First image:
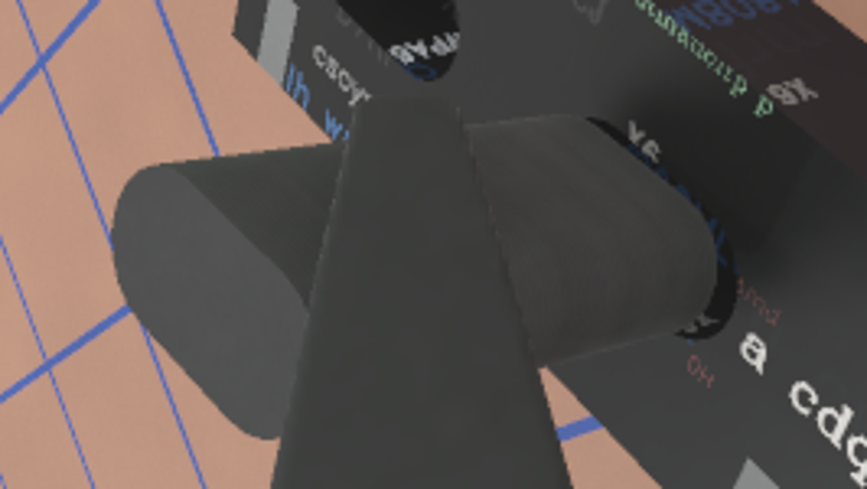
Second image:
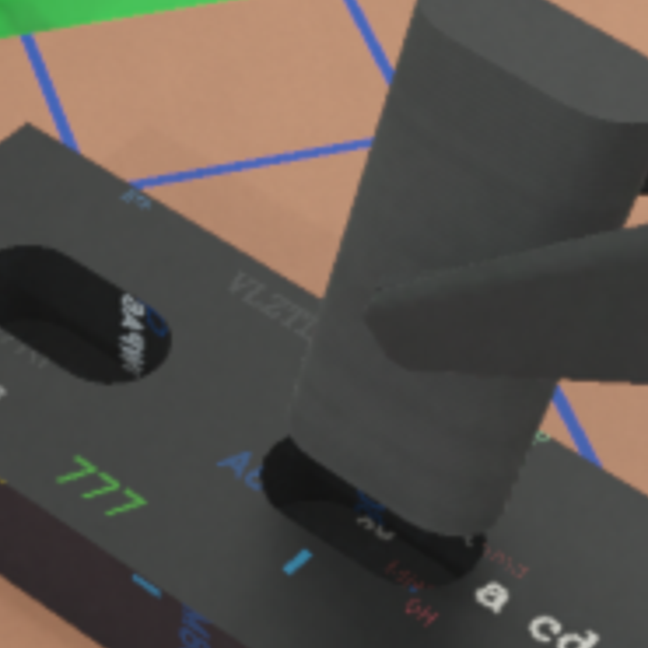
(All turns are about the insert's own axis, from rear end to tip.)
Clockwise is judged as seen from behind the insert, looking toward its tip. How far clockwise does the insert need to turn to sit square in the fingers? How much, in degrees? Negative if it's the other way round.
-8

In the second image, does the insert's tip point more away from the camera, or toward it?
away

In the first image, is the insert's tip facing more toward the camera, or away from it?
away
